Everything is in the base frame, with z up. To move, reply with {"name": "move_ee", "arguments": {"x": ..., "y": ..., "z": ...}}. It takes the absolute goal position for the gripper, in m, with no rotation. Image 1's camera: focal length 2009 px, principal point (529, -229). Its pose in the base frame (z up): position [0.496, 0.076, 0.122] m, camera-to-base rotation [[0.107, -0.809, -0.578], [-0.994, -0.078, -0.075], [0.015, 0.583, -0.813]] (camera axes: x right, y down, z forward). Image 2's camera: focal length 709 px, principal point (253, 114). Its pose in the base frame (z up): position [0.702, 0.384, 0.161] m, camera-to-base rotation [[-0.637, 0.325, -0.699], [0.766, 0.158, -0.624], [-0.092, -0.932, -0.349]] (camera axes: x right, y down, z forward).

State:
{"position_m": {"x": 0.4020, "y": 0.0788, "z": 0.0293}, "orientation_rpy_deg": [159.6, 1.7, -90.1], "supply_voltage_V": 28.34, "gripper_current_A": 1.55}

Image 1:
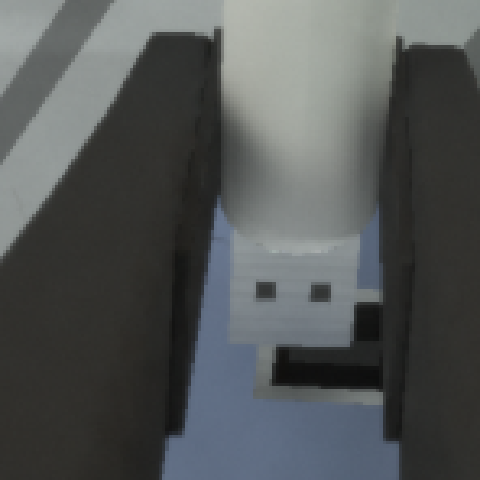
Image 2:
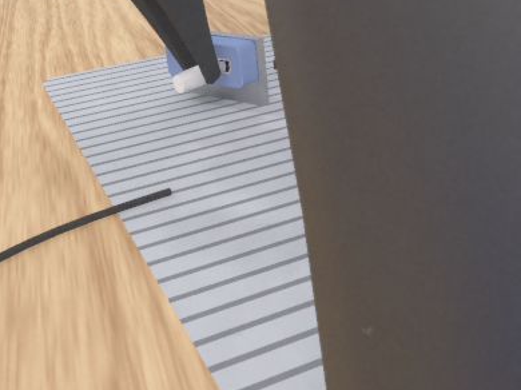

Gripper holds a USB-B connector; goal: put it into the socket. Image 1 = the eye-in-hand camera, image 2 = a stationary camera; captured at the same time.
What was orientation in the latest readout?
[159.6, 1.7, -90.1]
